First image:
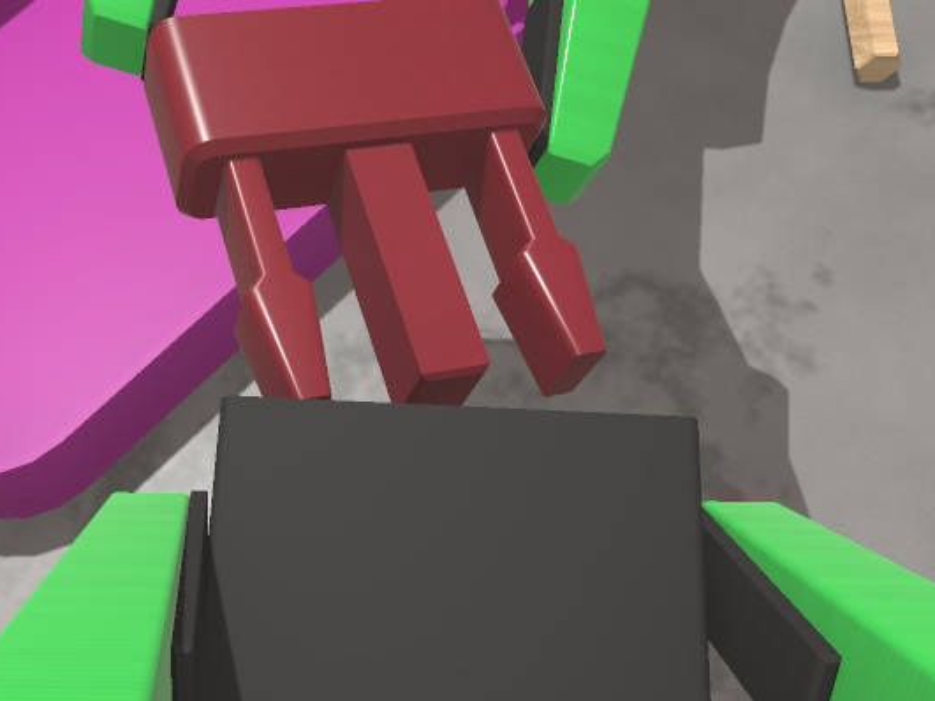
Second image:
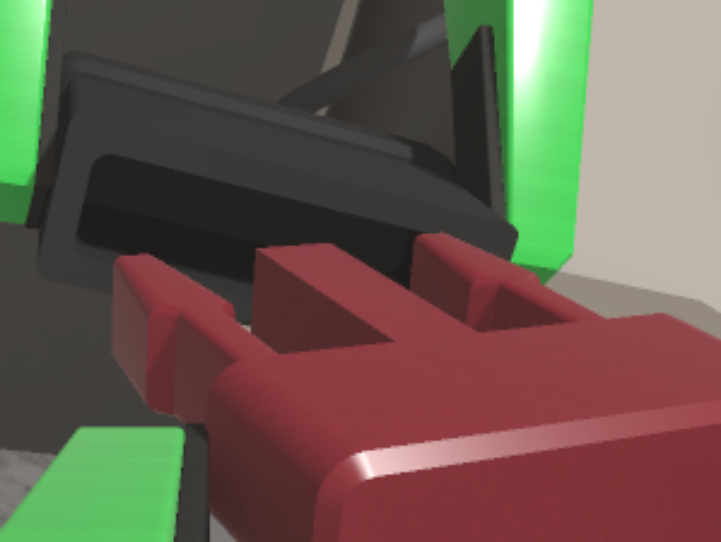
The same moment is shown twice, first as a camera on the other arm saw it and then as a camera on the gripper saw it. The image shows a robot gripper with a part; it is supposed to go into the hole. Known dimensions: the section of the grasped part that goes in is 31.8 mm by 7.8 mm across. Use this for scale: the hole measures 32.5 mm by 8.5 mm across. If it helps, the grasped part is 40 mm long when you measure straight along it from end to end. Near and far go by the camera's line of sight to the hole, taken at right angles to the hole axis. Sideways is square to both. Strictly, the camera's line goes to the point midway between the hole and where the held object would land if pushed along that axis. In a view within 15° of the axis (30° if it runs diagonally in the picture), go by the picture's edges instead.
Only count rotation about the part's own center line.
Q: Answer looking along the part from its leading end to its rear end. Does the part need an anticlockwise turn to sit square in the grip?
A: no

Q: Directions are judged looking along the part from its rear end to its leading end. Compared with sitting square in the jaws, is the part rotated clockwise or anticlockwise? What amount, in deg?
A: 3° clockwise

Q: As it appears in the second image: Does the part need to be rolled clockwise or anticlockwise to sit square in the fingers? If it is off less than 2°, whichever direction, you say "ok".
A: anticlockwise
